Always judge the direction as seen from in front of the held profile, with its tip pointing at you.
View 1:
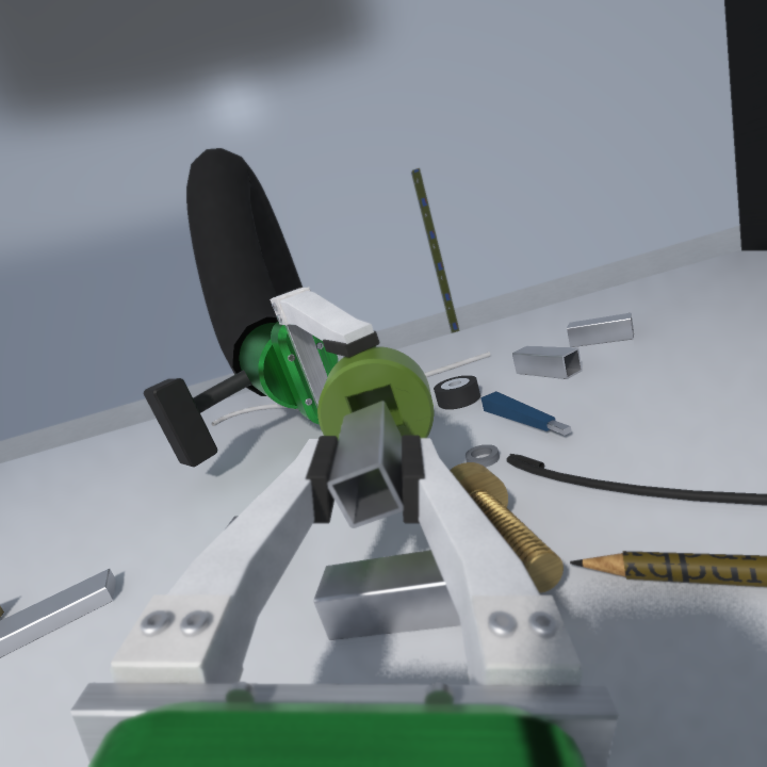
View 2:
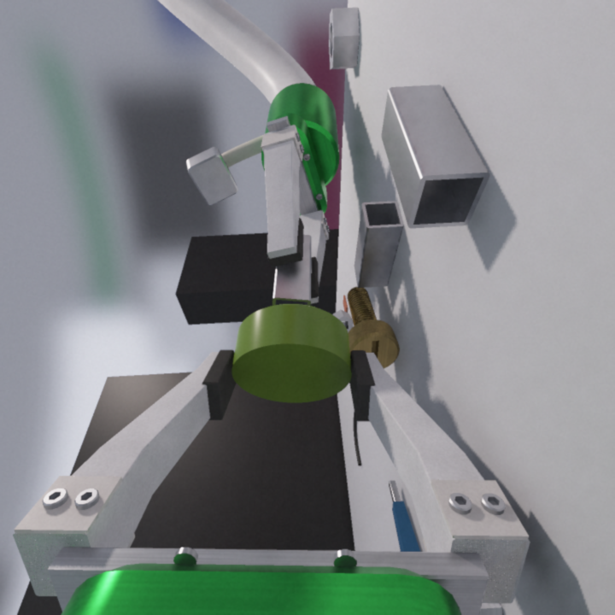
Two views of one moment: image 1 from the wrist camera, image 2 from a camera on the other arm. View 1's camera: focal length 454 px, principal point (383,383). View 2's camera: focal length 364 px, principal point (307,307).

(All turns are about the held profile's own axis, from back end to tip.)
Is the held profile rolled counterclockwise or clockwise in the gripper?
Clockwise
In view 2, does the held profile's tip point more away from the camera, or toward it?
Toward
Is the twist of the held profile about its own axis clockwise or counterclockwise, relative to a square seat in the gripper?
Clockwise
